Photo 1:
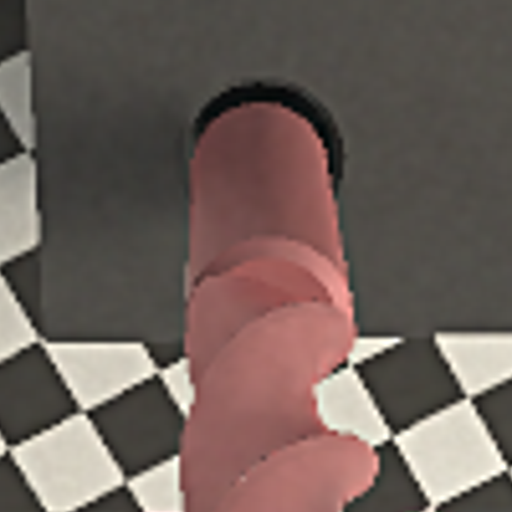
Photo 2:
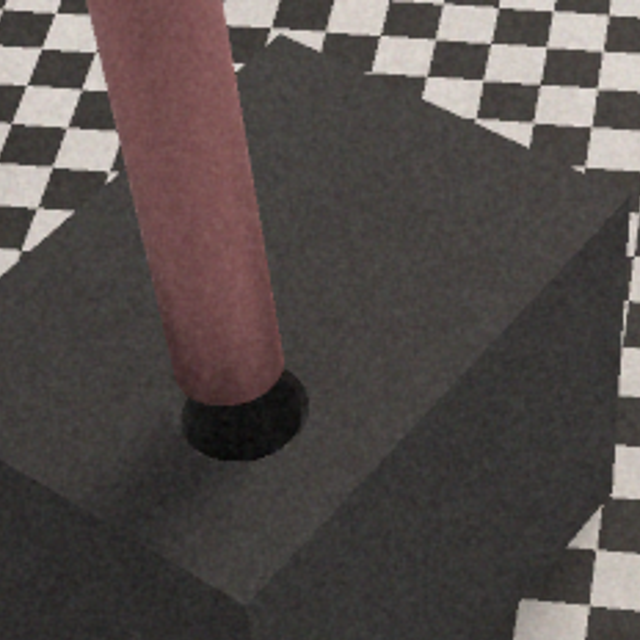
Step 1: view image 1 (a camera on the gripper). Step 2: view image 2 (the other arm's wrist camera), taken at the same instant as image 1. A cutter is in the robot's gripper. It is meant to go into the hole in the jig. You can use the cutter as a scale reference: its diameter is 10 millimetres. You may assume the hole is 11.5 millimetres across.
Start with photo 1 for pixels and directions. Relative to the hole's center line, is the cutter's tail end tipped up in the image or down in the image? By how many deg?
3 deg up

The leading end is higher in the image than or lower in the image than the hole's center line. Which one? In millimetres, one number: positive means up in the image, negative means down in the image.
1
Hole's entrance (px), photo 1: [260, 158]
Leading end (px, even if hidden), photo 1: [259, 166]
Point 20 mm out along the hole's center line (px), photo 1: [255, 230]
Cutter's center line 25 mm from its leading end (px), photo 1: [264, 243]
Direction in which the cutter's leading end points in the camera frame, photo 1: [-0.05, -0.27, 0.96]
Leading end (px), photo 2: [230, 374]
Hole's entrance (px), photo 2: [240, 410]
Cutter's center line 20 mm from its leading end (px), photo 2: [195, 201]
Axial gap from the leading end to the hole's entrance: 5 mm
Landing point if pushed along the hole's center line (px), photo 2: [236, 407]
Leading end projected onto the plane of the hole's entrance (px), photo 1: [260, 151]
